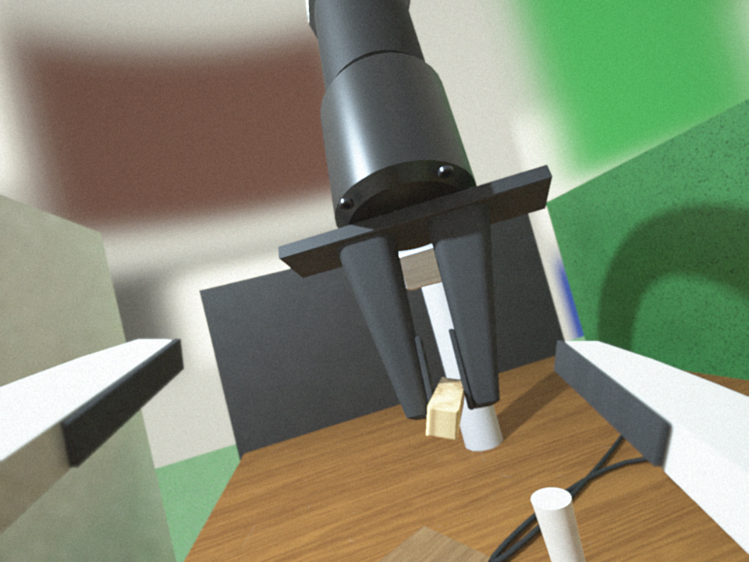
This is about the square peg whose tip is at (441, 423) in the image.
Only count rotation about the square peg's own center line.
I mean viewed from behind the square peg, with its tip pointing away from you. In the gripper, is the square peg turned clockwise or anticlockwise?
Anticlockwise
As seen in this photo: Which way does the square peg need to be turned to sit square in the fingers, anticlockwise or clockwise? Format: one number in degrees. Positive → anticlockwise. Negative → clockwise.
18
